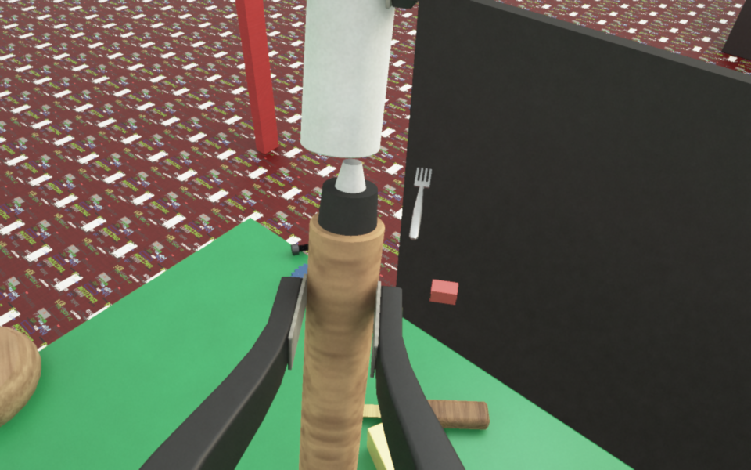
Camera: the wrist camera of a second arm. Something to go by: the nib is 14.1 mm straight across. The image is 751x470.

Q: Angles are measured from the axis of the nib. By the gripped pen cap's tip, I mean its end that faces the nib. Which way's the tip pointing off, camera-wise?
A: Toward the camera.
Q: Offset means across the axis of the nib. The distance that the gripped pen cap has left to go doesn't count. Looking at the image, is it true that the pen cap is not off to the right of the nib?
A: Yes
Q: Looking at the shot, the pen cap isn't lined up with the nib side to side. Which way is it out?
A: Left
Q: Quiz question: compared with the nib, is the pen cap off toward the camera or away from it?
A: Away from it
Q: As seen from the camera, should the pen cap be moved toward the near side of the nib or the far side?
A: near
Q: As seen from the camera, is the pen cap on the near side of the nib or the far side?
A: far
